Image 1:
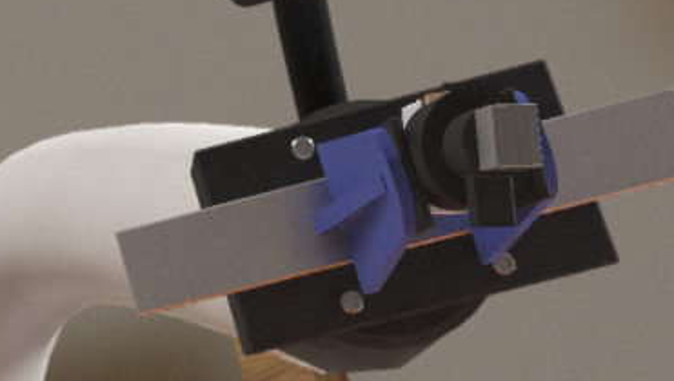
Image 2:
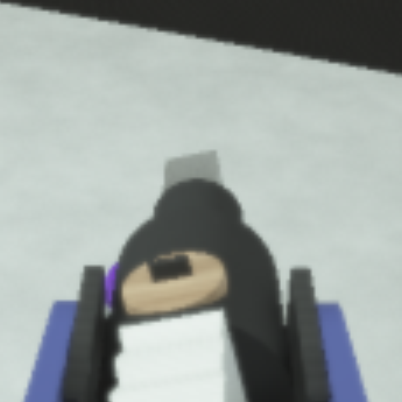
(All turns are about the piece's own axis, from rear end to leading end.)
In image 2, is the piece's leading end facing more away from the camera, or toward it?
away

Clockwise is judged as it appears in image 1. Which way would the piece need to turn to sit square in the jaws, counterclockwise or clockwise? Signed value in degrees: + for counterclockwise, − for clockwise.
13

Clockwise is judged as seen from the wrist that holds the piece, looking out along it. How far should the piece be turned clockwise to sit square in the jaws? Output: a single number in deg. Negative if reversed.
13

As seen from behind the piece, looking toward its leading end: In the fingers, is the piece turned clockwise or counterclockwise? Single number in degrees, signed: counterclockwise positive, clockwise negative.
13

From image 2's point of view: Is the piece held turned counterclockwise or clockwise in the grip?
counterclockwise
